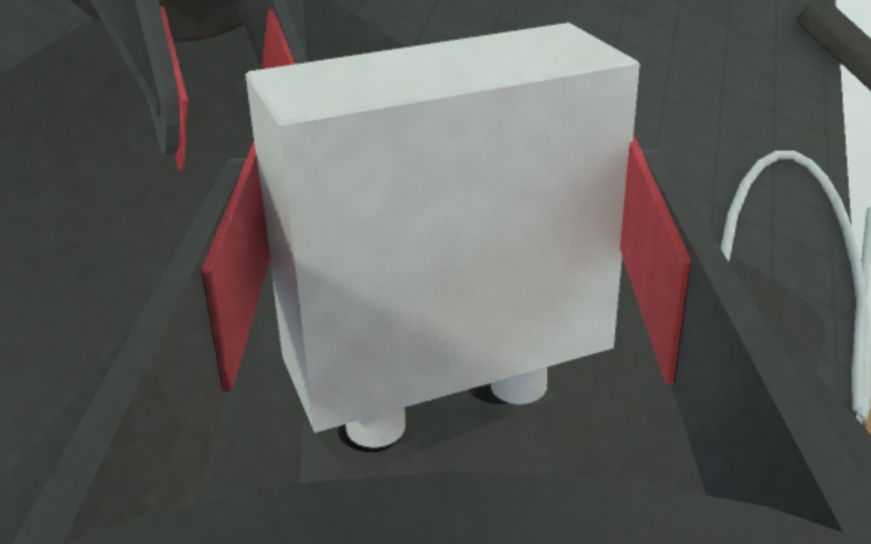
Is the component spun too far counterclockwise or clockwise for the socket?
Clockwise
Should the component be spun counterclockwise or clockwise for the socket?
Counterclockwise
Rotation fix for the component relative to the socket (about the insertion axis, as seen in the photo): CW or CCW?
CCW
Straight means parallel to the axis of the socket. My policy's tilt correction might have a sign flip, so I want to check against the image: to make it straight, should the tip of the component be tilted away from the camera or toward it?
The tip should be tilted toward the camera.
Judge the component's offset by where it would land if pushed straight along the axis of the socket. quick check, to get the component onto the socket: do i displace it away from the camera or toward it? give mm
away from the camera, 2.8 mm
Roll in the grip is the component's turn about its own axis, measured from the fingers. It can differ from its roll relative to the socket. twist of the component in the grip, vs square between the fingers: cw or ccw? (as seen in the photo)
ccw
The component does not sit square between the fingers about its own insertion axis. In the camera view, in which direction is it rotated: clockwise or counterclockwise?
Counterclockwise
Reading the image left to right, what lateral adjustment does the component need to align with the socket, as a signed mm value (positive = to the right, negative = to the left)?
-2.2 mm
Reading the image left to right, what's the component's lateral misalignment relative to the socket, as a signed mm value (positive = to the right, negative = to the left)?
+2.2 mm
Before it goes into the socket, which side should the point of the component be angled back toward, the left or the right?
It should be angled back toward the left.
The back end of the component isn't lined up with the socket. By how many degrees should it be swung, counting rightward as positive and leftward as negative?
+7°
